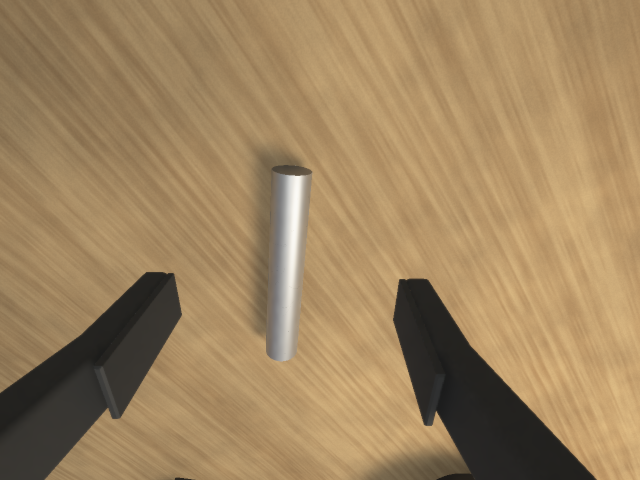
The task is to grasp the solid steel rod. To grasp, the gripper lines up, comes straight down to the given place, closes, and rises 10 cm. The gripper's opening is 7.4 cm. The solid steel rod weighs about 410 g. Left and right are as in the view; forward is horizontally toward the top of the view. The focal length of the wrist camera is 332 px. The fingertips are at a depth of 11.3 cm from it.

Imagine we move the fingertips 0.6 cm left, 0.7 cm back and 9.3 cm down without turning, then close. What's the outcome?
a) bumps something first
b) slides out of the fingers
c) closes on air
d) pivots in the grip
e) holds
e
